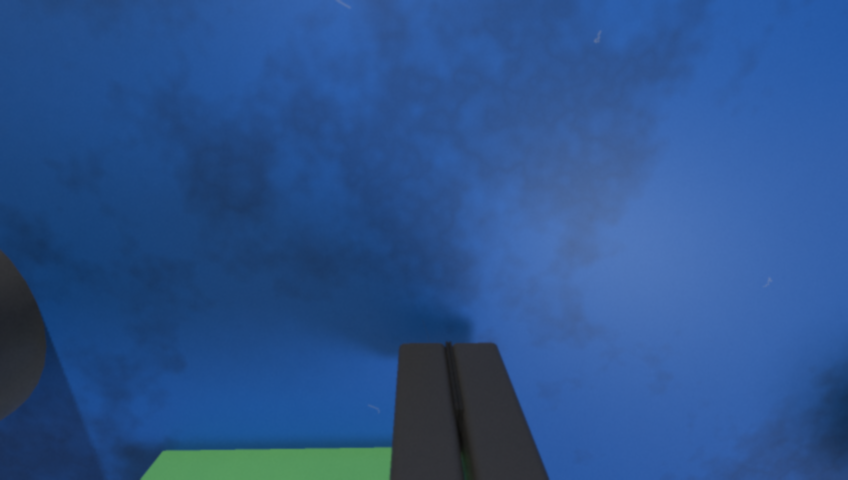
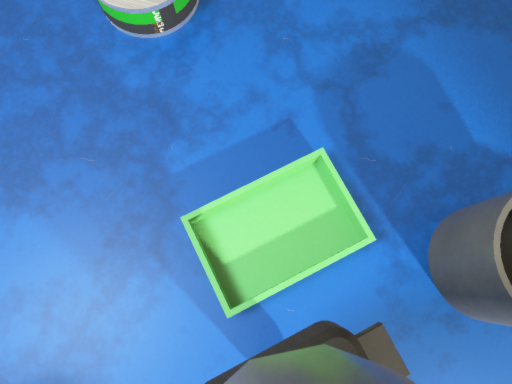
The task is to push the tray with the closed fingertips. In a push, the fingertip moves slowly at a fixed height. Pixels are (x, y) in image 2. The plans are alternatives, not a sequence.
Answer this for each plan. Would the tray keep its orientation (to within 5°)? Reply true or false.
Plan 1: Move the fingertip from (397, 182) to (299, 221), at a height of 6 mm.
true
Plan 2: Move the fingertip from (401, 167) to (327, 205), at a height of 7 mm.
true
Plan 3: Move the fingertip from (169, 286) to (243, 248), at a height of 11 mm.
true
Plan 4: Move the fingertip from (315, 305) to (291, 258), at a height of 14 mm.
true
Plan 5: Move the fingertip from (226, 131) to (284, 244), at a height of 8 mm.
true
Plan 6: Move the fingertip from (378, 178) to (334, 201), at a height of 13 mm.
true
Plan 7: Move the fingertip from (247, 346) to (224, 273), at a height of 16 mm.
false
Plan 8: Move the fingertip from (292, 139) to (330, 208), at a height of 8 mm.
false
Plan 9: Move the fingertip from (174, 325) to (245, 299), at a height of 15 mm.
false
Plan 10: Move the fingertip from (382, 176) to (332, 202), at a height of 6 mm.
true
